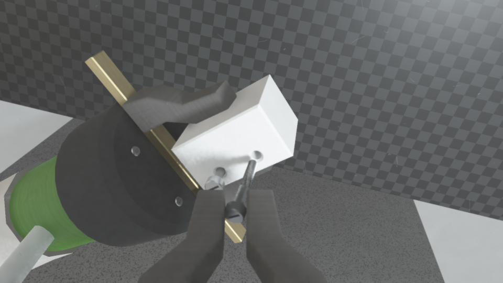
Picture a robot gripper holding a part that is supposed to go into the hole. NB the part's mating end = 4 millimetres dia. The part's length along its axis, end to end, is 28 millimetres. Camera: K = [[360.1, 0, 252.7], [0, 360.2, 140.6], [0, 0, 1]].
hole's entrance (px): (256, 156)
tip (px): (253, 162)
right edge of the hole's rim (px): (261, 157)
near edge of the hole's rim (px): (257, 152)
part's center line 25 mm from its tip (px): (235, 210)
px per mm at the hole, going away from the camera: 2.0
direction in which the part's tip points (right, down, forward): [0.25, -0.62, 0.74]
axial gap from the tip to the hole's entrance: 3.1 mm
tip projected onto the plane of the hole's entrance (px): (254, 158)
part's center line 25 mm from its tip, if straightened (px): (241, 203)
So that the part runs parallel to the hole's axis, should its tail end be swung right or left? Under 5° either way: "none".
none
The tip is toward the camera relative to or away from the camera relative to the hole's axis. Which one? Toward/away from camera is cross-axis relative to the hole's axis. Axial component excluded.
away
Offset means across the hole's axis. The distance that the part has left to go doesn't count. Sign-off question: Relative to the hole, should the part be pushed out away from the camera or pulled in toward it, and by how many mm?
In toward the camera, 1.2 mm
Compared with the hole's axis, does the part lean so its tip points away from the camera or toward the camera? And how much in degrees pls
toward, 9.8°
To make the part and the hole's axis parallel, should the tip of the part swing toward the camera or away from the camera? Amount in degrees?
away, 9.8°
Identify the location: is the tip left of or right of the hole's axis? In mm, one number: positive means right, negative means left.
-0.2
